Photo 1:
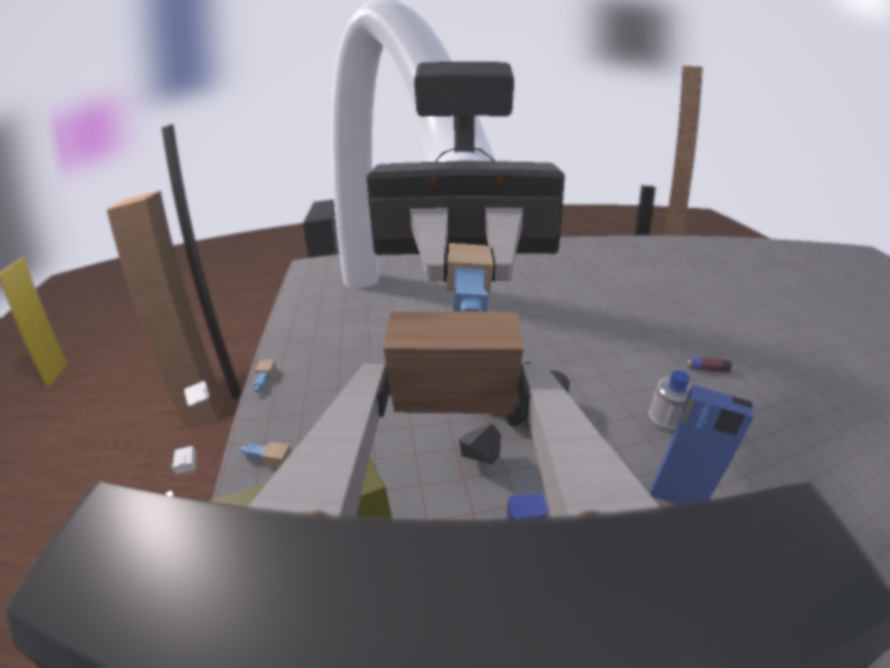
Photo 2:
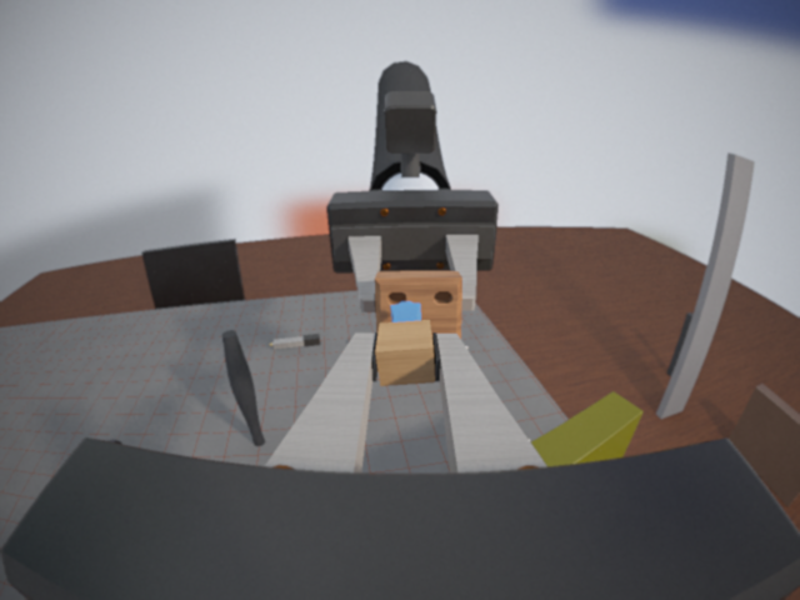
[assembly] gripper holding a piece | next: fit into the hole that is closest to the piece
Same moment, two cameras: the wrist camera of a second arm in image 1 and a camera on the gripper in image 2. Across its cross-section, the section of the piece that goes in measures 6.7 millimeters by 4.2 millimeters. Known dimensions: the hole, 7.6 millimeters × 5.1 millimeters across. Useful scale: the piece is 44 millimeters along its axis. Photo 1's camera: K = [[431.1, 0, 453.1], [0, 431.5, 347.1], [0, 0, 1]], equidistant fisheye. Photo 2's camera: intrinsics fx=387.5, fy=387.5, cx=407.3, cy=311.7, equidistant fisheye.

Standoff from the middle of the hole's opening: 8 mm
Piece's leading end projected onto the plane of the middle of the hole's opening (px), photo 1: (471, 330)
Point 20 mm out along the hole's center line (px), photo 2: (395, 312)
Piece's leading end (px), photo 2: (406, 306)
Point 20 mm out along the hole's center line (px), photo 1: (481, 289)
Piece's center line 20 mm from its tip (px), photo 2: (406, 329)
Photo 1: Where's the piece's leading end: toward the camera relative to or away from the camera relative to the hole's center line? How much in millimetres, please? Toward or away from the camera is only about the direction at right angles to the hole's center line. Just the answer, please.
Away, 1 mm
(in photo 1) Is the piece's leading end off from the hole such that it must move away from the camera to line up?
No
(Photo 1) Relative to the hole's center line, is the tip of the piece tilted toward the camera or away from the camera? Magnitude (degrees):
Toward, 8°
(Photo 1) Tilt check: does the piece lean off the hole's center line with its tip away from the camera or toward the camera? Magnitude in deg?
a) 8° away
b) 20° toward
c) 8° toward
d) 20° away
c
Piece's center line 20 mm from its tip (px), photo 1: (469, 285)
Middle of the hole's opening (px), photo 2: (397, 298)
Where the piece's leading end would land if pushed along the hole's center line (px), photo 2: (406, 301)
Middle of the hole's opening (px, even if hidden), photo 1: (484, 328)
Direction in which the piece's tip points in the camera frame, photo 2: [0.00, -0.41, 0.91]
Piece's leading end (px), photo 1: (471, 313)
